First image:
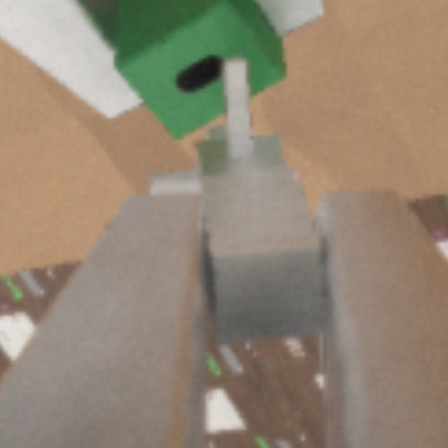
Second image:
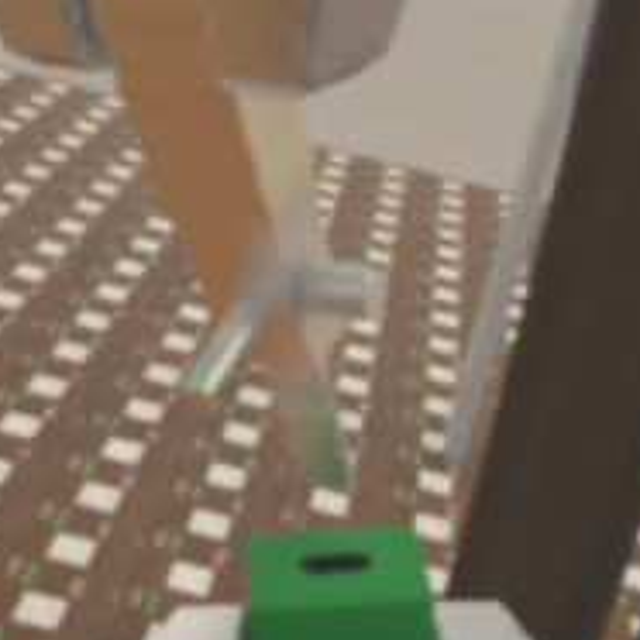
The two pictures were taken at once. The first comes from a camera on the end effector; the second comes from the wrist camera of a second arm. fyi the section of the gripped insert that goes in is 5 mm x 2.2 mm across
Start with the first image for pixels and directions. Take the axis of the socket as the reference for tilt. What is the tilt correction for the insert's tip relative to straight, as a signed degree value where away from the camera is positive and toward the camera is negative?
-20°
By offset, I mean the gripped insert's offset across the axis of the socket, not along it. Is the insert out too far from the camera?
Yes
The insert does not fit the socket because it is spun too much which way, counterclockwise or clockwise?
clockwise
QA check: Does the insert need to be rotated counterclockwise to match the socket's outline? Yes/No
Yes
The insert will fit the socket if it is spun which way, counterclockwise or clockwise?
counterclockwise
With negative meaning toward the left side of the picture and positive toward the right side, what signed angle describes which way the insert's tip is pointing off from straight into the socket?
-2°
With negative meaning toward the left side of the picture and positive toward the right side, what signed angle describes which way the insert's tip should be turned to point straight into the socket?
+2°
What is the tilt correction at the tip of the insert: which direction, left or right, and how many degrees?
Right, 2°
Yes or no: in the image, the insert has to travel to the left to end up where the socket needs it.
Yes
